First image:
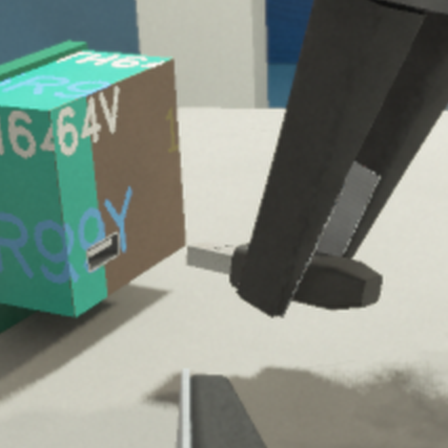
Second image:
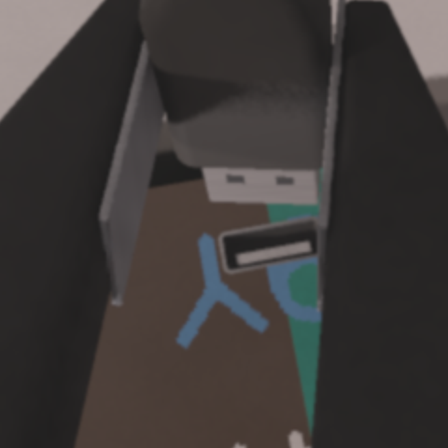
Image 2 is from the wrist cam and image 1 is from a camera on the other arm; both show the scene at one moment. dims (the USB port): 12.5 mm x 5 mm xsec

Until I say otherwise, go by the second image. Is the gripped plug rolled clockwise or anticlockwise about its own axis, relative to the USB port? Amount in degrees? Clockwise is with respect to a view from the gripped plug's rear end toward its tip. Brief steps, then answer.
Across its tip, its midline runs from (211, 184) to (319, 188)
Matched to the USB port, that would run from (212, 195) to (318, 176)
So it's rolled about 14° clockwise
Final answer: 14° clockwise
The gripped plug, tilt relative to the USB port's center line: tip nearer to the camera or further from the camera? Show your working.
If it were straight, the gripped plug would be seen about 25° from end-on
It's seen about 28° from end-on
Its rear end leans 28 - 25 = 3° further from the camera, so its tip points nearer to the camera
Final answer: nearer
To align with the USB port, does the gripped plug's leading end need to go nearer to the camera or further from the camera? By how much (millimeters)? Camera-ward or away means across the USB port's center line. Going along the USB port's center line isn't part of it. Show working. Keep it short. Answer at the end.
The second image: tip at (265, 186), USB port at (272, 244)
The first image: tip at (199, 252), USB port at (103, 251)
Let g be the gap along the axis, d the offset away from the second image's camera, and s the offset to the right in the second image
s ≈ 0.2 mm
In the second image it looks 6.6 mm out along the axis: 0.38 g + 0.93 d = 6.6
In the first image it looks 21.0 mm out along the axis: 0.83 g + 0.2 d - 0.51 s = 21.0
Solving: g = 26.3 mm, d = -3.7 mm
Final answer: 3.7 mm further
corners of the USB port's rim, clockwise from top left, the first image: (87, 250), (117, 232), (119, 253), (89, 271)
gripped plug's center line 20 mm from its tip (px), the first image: (279, 270)
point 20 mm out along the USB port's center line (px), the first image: (176, 263)
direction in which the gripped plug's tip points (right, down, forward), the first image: [-0.88, -0.28, 0.38]
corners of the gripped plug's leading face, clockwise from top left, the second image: (213, 166), (320, 170), (318, 205), (209, 202)
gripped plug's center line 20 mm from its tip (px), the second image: (251, 91)
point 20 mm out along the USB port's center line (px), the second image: (263, 181)
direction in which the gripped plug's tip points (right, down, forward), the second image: [-0.08, 0.48, 0.87]
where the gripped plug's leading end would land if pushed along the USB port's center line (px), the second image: (277, 269)
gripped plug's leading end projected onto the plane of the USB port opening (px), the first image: (101, 237)
